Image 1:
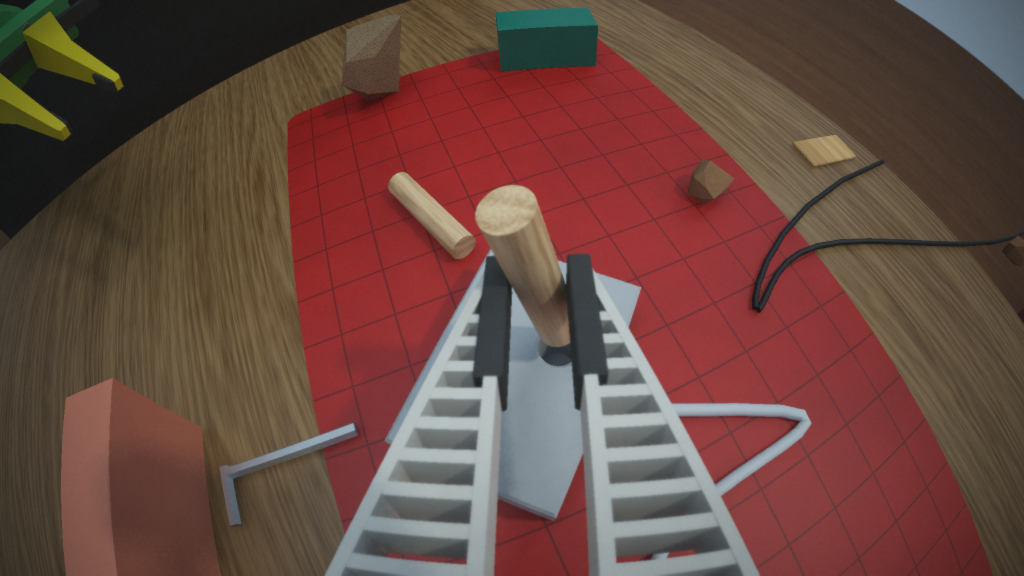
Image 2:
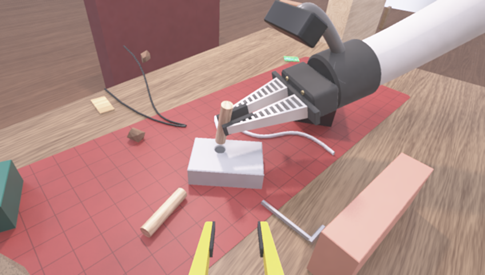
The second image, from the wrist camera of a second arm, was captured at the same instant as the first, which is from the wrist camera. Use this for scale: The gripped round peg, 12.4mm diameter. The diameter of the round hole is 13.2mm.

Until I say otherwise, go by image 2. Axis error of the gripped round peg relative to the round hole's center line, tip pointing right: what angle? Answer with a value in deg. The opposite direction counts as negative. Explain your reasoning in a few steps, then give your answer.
Tip at (220, 140)
50 mm back along its center line: (226, 109)
If it were straight, that would be at (221, 103)
The difference has a component of 5.2 px right
At about 0.96 px/mm, that's 5.2 / 0.96 = 5.4 mm
Its upper end leans asin(5.4 / 50) = 6° that way, so its tip points left
Final answer: -6

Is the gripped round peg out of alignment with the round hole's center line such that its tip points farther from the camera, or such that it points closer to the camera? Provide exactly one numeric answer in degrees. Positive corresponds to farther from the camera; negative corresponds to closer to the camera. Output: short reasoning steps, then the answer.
Tip at (220, 140)
50 mm back along its center line: (226, 109)
If it were straight, that would be at (221, 103)
The difference has a component of 4.6 px closer to the camera
At about 0.51 px/mm, that's 4.6 / 0.51 = 9.0 mm
Its upper end leans asin(9.0 / 50) = 10° that way, so its tip points farther from the camera
Final answer: 10
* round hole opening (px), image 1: (558, 346)
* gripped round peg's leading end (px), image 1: (558, 327)
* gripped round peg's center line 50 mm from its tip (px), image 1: (513, 227)
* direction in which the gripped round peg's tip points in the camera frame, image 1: [0.27, 0.48, 0.83]
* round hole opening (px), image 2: (220, 149)
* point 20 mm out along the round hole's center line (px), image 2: (220, 135)
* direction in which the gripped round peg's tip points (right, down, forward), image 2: [-0.17, 0.67, 0.73]
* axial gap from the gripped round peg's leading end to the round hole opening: 13.2 mm
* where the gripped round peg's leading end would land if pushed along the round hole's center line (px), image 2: (220, 149)
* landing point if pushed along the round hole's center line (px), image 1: (557, 346)
